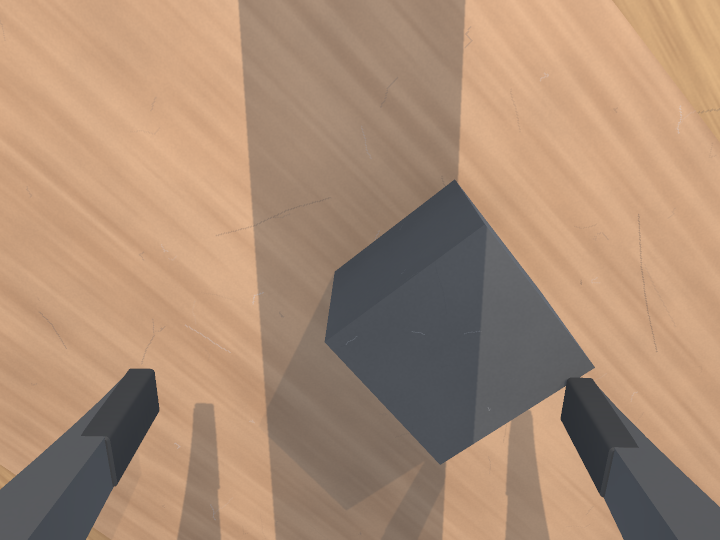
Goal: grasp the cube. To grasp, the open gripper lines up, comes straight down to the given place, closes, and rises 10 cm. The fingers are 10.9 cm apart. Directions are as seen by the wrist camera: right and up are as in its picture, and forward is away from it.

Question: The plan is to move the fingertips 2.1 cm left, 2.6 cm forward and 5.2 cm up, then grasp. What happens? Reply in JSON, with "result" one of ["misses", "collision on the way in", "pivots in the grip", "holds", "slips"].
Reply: {"result": "collision on the way in"}
